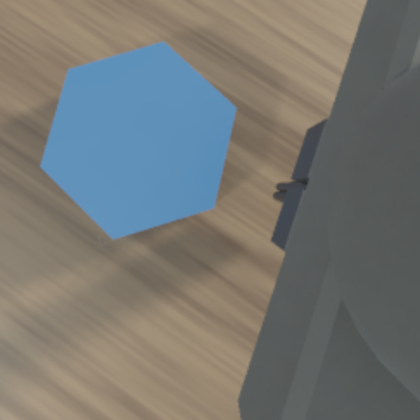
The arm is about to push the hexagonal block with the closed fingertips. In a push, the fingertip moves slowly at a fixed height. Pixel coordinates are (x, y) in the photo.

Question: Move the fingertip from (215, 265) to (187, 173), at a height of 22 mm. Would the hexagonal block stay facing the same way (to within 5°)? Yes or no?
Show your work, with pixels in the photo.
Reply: In the photo, it goes mostly up.
The center of mass is at (143, 140).
The push's line passes right of the center of mass.
Pushing up, right of the center of mass, turns it counterclockwise.
Answer: No
